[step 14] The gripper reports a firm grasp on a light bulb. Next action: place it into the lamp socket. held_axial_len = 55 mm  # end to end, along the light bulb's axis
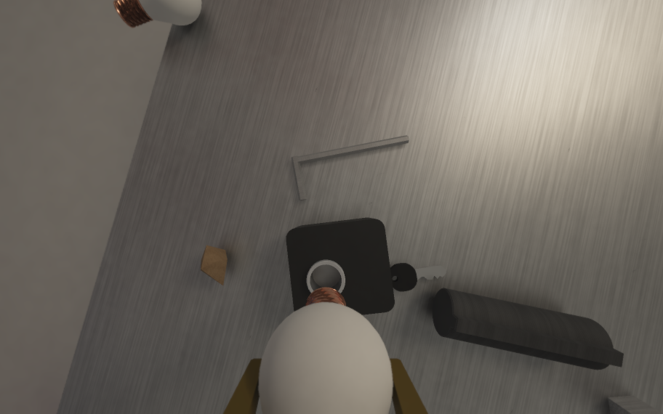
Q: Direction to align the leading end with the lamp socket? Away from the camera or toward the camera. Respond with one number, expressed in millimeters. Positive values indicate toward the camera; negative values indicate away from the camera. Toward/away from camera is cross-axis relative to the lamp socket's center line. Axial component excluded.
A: -1
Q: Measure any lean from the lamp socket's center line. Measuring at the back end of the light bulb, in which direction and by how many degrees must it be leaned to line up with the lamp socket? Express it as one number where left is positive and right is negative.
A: +2°
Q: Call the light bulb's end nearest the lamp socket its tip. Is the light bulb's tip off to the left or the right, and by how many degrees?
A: The left, 2°
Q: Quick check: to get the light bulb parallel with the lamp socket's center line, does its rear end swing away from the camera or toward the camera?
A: Toward
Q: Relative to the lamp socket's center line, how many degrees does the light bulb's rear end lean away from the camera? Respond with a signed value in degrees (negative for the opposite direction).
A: +5
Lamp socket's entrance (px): (325, 280)
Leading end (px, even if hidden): (325, 305)
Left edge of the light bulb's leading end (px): (307, 304)
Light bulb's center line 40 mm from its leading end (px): (325, 378)
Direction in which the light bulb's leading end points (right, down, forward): [0.00, -0.04, 1.00]
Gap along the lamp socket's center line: 40 mm
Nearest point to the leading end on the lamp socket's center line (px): (322, 307)
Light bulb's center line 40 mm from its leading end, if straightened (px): (320, 363)
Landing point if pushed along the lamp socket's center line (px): (327, 279)
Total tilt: 6°
